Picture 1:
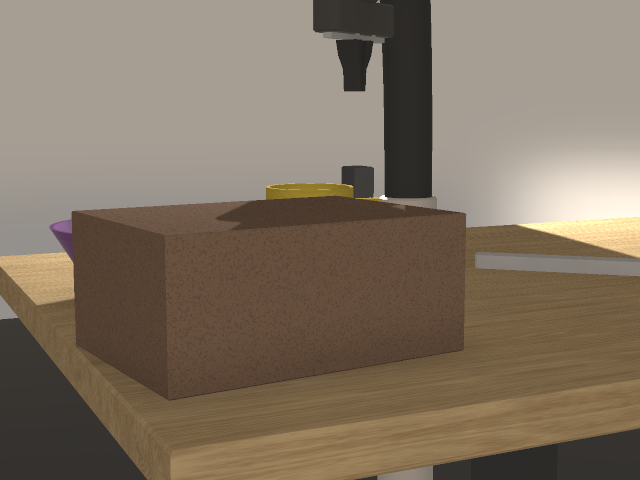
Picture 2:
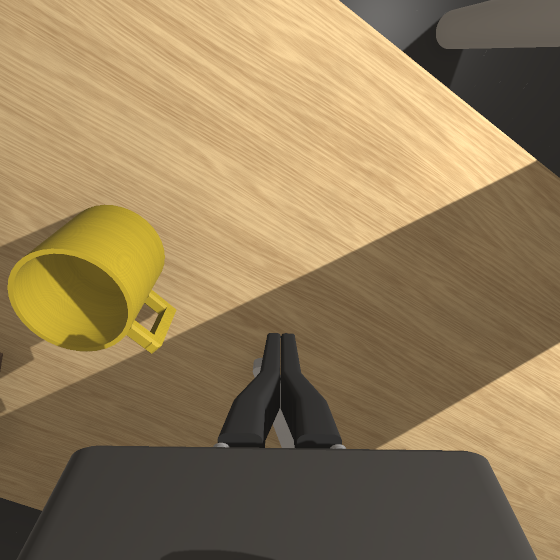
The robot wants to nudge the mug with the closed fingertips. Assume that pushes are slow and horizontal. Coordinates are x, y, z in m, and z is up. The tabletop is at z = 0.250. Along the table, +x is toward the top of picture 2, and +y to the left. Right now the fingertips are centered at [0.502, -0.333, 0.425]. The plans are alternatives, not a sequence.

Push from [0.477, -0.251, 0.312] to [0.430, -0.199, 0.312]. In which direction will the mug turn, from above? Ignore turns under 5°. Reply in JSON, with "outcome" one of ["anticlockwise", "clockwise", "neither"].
{"outcome": "clockwise"}

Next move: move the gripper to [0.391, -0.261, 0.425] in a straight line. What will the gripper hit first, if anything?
Nothing
